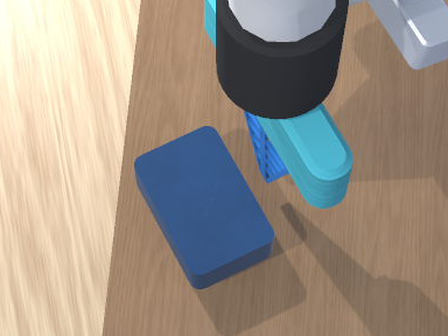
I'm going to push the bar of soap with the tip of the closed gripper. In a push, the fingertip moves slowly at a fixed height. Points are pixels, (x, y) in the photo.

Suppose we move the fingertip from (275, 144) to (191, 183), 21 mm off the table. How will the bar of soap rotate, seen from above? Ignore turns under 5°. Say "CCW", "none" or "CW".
CCW
